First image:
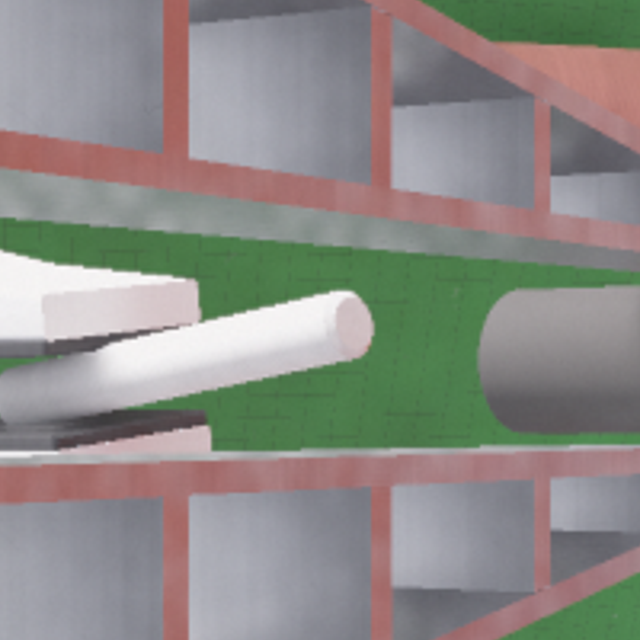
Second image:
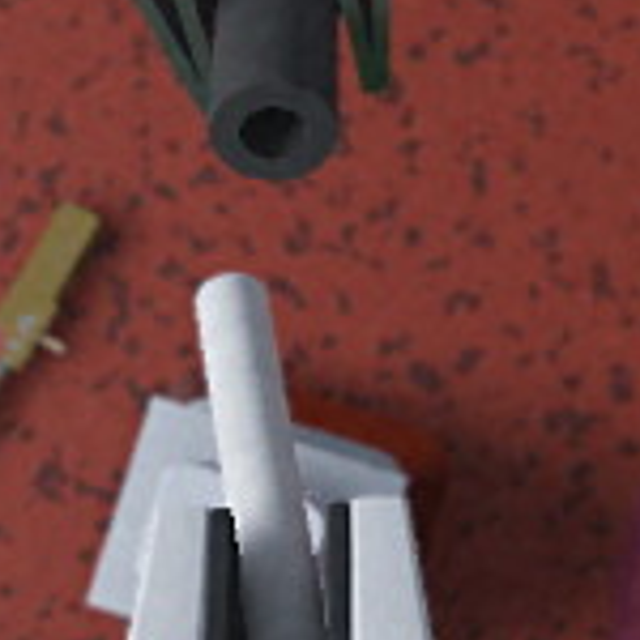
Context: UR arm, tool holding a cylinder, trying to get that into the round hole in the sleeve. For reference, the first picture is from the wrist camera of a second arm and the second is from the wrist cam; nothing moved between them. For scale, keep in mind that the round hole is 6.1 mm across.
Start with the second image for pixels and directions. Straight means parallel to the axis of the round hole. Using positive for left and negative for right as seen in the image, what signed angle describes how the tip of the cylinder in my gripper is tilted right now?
9°
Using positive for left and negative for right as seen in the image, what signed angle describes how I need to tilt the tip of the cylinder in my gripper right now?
-9°
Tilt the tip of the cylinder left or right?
Right
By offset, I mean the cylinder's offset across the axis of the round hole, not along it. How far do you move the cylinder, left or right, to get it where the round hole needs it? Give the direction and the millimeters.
3.1 mm right
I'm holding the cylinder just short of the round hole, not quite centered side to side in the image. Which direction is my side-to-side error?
Leftward.
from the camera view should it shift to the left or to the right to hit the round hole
to the right
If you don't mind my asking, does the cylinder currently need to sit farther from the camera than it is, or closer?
closer
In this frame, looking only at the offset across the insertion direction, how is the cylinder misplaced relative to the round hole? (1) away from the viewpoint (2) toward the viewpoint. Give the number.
1
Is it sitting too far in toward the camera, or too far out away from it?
Too far out away from it
